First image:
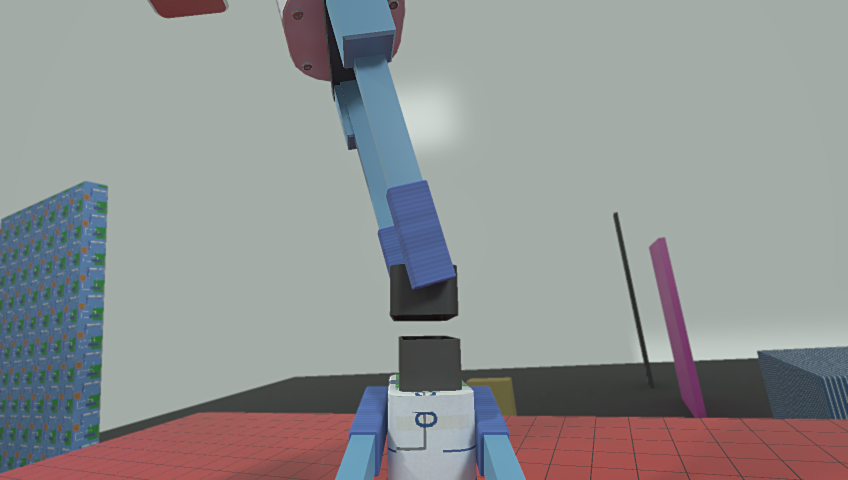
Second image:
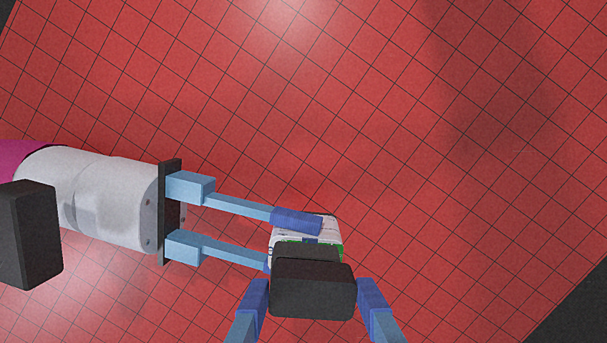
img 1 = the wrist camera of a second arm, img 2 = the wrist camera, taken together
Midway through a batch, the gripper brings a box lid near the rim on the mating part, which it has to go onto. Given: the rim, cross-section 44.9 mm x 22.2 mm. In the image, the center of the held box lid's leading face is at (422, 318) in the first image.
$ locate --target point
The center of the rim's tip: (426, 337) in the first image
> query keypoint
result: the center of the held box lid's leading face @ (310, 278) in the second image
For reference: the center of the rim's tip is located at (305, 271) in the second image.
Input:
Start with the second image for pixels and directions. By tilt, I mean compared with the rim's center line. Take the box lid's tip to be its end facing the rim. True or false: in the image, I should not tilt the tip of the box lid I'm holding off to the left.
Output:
True

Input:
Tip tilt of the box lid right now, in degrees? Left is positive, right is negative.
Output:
+2°

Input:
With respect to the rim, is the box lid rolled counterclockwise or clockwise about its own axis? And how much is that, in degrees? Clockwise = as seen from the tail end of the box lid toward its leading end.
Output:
1° clockwise

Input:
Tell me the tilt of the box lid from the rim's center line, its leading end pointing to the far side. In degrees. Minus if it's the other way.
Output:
-1

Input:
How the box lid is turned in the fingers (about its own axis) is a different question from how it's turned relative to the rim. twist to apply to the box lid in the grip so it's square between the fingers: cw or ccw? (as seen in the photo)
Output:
ccw

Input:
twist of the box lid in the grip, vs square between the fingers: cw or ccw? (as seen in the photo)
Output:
cw
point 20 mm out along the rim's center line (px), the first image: (425, 288)
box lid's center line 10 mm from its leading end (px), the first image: (422, 295)
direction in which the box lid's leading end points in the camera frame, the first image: [0.01, 0.97, -0.25]
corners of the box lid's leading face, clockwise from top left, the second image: (273, 257), (352, 263), (346, 298), (270, 293)
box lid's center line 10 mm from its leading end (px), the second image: (311, 289)
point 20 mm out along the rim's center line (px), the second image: (304, 293)
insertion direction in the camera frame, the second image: [0.01, -0.26, 0.96]
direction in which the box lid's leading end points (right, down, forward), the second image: [-0.03, -0.27, 0.96]
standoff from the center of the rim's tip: 7.6 mm
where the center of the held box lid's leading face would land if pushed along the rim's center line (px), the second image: (310, 270)
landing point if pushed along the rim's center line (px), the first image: (422, 337)

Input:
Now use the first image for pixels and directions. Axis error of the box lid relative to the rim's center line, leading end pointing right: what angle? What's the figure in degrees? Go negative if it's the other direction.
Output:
0
